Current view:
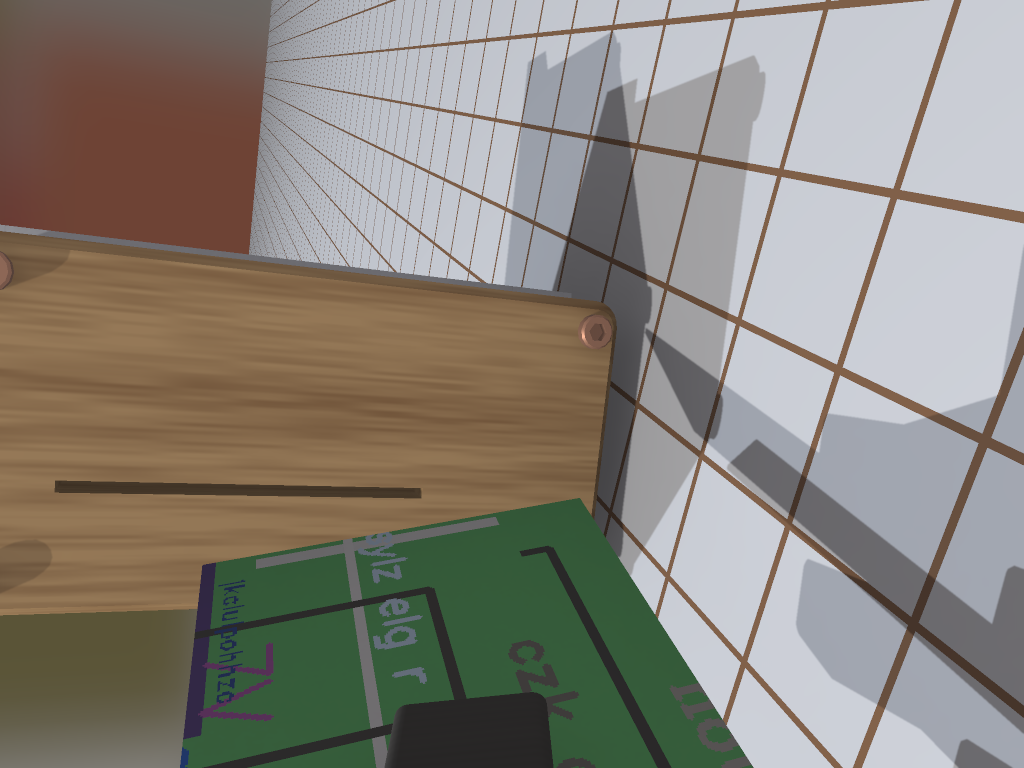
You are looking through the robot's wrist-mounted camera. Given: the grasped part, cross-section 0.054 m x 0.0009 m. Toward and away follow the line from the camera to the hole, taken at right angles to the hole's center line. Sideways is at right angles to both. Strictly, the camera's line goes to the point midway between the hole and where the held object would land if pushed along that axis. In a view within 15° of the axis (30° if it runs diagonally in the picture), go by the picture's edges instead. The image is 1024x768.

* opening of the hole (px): (252, 490)
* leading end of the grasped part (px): (401, 531)
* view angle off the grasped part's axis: 35 deg
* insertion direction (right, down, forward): [-0.36, -0.12, 0.93]
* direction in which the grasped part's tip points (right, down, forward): [-0.27, -0.40, 0.87]
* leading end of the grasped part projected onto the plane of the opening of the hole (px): (373, 496)
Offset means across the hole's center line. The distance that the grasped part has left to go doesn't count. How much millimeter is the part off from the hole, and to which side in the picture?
16.0 mm to the right
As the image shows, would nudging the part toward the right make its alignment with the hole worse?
Yes
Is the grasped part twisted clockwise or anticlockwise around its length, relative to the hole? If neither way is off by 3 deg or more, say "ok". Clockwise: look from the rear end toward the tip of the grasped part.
anticlockwise
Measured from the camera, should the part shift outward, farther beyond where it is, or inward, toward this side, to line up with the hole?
Inward
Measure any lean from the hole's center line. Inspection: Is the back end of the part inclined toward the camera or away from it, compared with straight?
The back end is inclined 13° away from the camera.
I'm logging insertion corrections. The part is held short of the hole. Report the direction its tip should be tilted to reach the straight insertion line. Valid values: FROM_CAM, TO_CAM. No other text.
FROM_CAM
